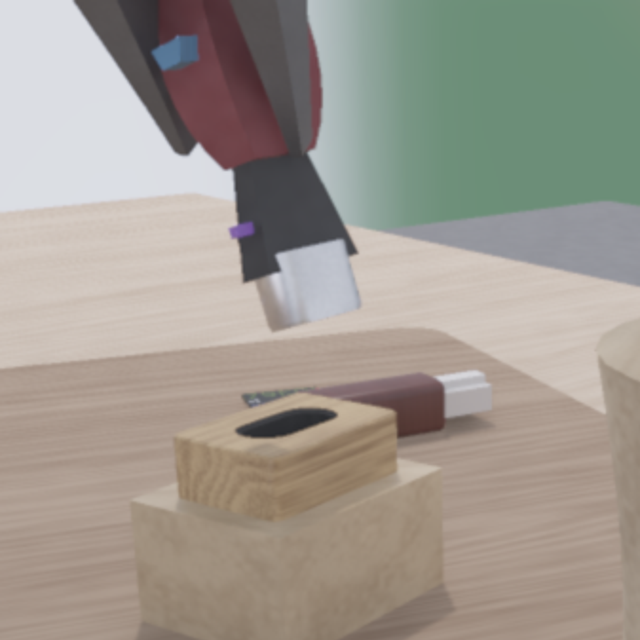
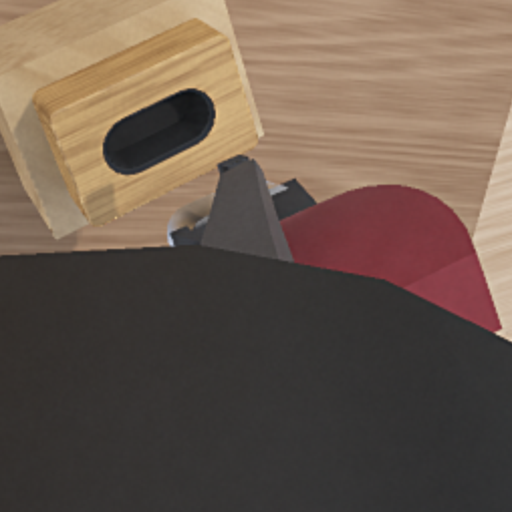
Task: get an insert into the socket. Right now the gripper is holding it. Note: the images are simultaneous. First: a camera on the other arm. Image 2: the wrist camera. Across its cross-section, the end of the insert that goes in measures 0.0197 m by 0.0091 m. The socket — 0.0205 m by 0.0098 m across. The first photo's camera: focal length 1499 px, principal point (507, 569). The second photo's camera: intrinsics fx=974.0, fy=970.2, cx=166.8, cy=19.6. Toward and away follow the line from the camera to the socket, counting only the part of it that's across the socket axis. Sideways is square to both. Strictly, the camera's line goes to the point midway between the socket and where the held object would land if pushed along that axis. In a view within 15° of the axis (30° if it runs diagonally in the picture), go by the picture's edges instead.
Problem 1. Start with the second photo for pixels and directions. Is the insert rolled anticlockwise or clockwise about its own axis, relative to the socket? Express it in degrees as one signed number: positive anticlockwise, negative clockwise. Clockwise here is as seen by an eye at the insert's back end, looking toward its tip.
-4

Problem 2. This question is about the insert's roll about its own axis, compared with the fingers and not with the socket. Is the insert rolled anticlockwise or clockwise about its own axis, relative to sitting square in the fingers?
Clockwise

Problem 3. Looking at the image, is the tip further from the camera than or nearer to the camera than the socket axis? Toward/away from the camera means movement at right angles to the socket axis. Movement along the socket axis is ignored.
Further

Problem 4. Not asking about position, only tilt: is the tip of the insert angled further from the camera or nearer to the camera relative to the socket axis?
Further

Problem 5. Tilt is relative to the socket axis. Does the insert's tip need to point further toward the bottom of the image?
No
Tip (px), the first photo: (317, 320)
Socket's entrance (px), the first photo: (287, 422)
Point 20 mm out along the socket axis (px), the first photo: (281, 313)
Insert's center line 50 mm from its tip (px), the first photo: (231, 28)
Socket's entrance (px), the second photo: (160, 131)
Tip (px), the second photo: (221, 217)
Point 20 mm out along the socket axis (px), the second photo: (208, 177)
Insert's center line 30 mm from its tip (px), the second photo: (295, 253)
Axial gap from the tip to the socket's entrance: 19.7 mm
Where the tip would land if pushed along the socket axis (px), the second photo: (173, 169)
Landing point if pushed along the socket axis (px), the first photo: (322, 429)
